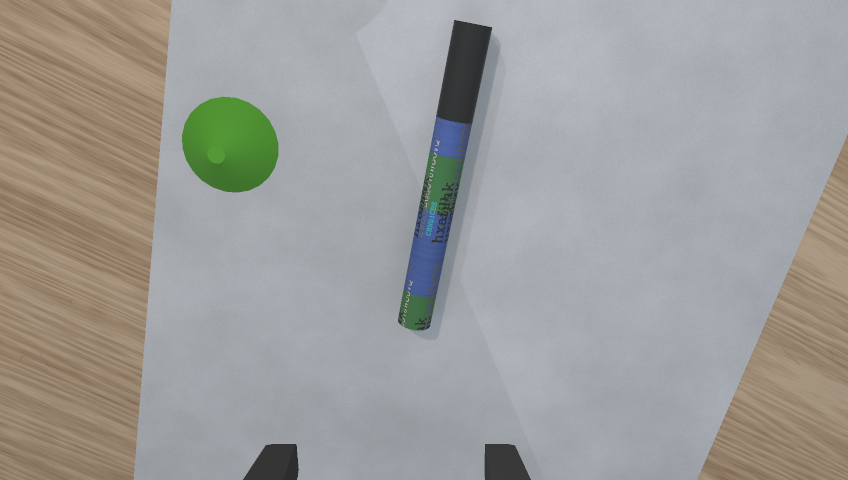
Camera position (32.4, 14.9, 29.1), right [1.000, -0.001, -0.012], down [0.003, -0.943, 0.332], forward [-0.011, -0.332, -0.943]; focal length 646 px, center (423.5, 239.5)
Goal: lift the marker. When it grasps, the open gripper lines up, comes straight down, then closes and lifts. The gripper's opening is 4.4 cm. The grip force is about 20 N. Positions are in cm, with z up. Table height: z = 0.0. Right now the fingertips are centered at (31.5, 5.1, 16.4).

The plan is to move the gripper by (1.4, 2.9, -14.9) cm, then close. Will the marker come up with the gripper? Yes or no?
No

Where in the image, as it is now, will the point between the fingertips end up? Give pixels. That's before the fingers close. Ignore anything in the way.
(441, 181)
